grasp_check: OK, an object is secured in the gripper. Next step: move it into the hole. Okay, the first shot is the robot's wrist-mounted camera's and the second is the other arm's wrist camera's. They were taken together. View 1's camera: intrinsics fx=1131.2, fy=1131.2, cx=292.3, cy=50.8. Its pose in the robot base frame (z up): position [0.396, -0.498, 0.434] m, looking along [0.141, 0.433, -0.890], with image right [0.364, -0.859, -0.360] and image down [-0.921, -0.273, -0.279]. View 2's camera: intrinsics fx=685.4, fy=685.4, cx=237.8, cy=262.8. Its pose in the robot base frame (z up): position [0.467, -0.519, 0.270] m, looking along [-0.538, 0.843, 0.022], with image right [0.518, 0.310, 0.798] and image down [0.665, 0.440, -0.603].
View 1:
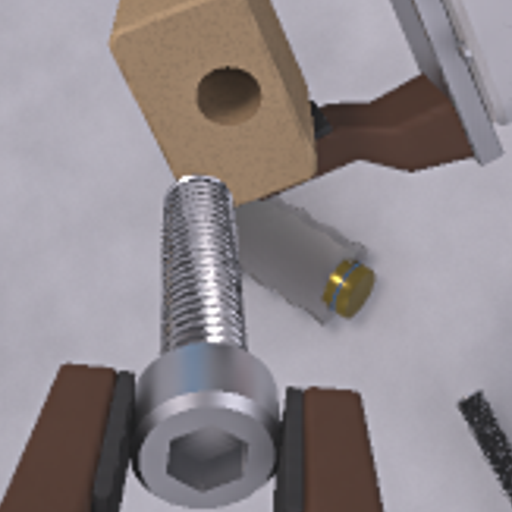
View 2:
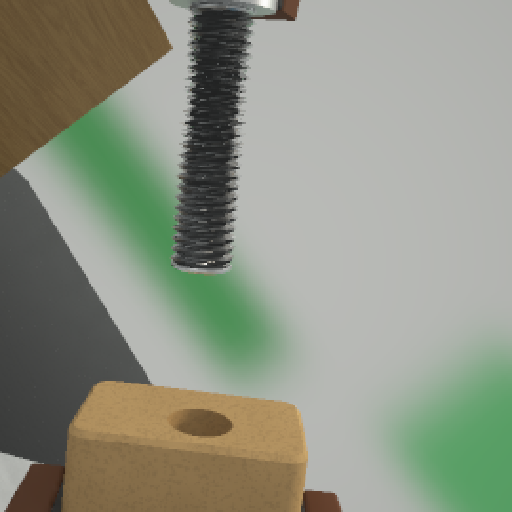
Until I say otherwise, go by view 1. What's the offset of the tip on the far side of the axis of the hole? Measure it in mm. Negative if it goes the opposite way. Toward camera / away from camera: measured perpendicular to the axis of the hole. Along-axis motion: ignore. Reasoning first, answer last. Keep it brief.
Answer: View 1: tip at x=198, y=203, hole at x=228, y=96
View 2: tip at x=201, y=267, hole at x=200, y=422
Let g be the gap along the axis, d the offset away from view 1's camera, and s the offset to the right in view 1
s ≈ -4.5 mm
In view 1 it looks 17.6 mm out along the axis: 0.44 g + 0.9 d + 0.02 s = 17.6
In view 2 it looks 28.3 mm out along the axis: 0.92 g + 0.18 d - 0.36 s = 28.3
Solving: g = 27.8 mm, d = 6.1 mm
=> 6.1
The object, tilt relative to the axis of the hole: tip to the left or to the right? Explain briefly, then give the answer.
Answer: Tip at x=198, y=203
50 mm back along its center line: x=206, y=419
If it were straight, that would be at x=185, y=417
The difference has a component of 20.3 px to the right
At about 8.06 px/mm, that's 20.3 / 8.06 = 2.5 mm
Its back end leans asin(2.5 / 50) = 3° that way, so its tip points to the left
=> Left
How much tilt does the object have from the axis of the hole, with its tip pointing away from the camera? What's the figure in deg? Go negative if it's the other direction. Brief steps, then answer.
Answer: If it were straight, the object would be seen about 32° from end-on
It's seen about 32° from end-on
Its back end leans 32 - 32 = 0°
=> 0
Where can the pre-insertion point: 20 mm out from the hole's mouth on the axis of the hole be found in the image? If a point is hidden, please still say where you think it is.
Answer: x=227, y=149
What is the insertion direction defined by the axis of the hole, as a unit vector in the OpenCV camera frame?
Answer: [-0.04, -0.41, 0.91]
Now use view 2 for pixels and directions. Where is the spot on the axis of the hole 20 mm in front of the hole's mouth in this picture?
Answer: x=212, y=319
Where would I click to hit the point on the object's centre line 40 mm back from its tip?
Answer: x=219, y=47
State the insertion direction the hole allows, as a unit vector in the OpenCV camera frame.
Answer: [-0.12, 0.98, 0.18]
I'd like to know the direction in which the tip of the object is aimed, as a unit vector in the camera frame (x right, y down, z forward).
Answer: [-0.09, 0.97, 0.22]
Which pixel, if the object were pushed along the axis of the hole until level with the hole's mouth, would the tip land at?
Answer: x=185, y=406
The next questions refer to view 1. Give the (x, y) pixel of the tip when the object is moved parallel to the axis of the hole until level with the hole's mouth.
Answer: x=203, y=124
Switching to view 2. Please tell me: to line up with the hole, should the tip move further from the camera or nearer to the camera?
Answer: Nearer
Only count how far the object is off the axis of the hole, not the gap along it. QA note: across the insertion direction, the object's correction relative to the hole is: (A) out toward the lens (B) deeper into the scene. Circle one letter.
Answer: A
